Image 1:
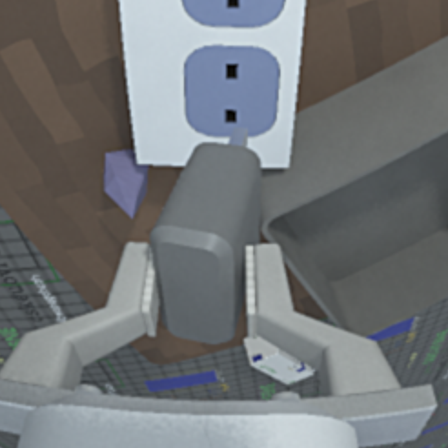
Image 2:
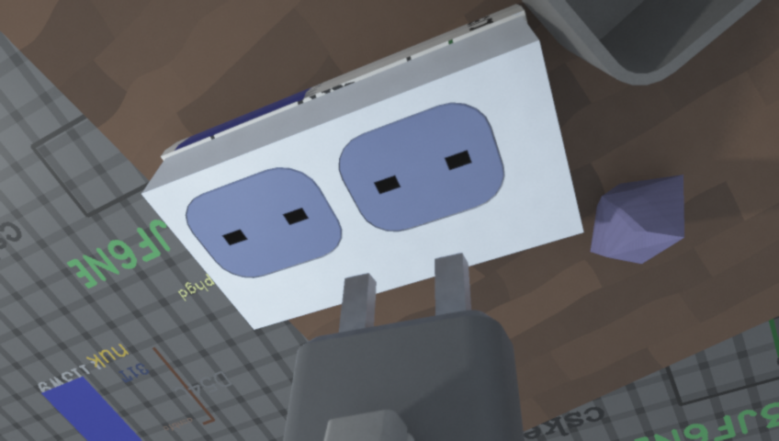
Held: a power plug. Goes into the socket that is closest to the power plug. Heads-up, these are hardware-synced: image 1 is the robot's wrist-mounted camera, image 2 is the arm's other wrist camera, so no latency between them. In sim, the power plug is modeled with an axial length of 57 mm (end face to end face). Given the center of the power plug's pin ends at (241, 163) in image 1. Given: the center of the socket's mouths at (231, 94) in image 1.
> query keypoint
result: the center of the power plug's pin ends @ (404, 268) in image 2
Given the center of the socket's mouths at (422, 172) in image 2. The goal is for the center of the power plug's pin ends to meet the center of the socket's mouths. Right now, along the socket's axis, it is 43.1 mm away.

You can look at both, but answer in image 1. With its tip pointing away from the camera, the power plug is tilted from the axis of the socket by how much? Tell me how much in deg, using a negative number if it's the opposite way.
8
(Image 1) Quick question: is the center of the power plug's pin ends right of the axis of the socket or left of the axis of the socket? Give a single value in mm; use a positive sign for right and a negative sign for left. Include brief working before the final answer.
Tip at (241, 163), socket at (231, 94)
Gap along the axis ≈ 43.1 mm
Pushed straight in, it lands at (240, 83)
Its miss has a component of 9.3 px right
Scale that way ≈ 2.61 px/mm
Offset = 9.3 / 2.61 = 3.6 mm
Final answer: 3.6
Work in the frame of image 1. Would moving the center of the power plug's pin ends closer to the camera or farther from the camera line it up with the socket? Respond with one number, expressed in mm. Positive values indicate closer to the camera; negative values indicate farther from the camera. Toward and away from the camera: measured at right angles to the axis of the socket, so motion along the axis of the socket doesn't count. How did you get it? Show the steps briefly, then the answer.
Image 1: tip at (241, 163), socket at (231, 94)
Image 2: tip at (404, 268), socket at (422, 172)
Let g be the gap along the axis, d the offset away from image 1's camera, and s the offset to the right in image 1
s ≈ 3.6 mm
In image 1 it looks 22.1 mm out along the axis: 0.61 g + 0.79 d - 0.01 s = 22.1
In image 2 it looks -6.1 mm across the axis (right is positive): 0.96 d - 0.27 s = -6.1
Solving: g = 43.2 mm, d = -5.3 mm
Final answer: -5.3
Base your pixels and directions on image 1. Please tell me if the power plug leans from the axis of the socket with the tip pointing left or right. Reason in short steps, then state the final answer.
Tip at (241, 163)
50 mm back along its center line: (198, 278)
If it were straight, that would be at (242, 297)
The difference has a component of 43.2 px left
At about 4.03 px/mm, that's 43.2 / 4.03 = 10.7 mm
Its back end leans asin(10.7 / 50) = 12° that way, so its tip points right
Final answer: Right
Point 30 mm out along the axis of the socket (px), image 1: (230, 147)
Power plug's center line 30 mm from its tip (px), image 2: (401, 402)
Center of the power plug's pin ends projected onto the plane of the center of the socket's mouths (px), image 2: (400, 169)
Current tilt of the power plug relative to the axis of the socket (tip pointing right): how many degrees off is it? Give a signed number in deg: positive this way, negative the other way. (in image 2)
4
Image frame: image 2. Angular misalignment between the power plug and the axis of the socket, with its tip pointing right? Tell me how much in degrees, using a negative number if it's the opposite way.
4
